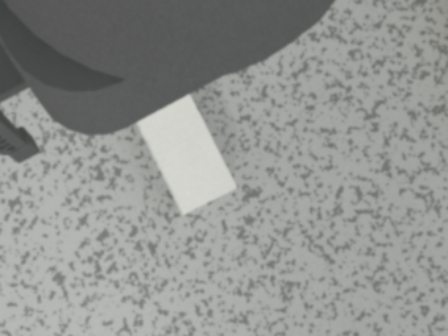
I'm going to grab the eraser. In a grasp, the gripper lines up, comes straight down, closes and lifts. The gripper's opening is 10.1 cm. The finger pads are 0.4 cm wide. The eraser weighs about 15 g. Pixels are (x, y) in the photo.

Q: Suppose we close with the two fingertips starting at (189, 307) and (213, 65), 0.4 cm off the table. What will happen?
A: It slips out as the fingers close.
